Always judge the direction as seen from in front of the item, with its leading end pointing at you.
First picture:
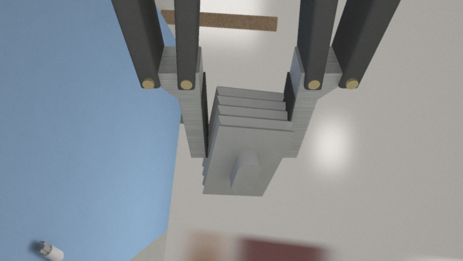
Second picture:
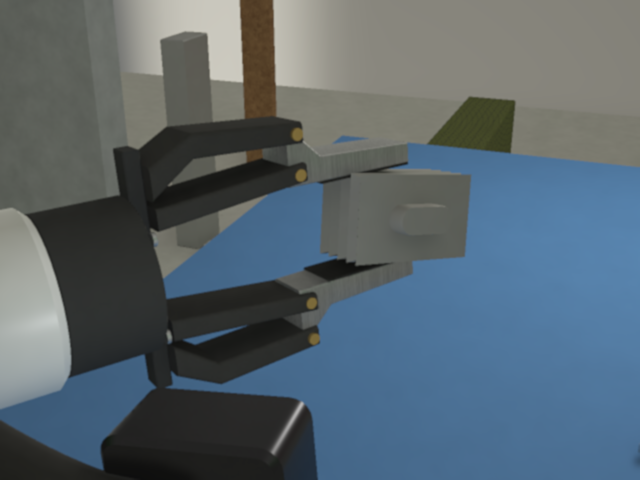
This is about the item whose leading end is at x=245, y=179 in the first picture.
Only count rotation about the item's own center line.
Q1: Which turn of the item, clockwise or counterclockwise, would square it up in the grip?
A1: counterclockwise
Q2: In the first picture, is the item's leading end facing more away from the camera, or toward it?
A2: toward
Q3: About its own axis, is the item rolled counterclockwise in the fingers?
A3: no
